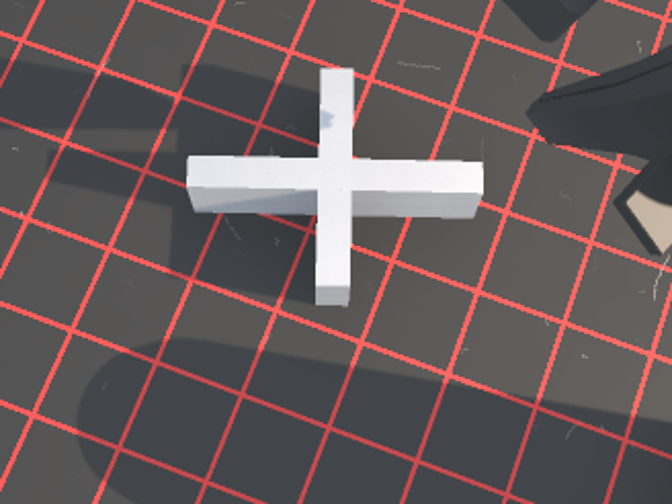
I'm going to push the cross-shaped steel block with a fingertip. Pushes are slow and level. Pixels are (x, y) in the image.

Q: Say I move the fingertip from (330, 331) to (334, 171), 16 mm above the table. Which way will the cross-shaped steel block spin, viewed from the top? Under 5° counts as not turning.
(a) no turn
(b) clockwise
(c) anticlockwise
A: a
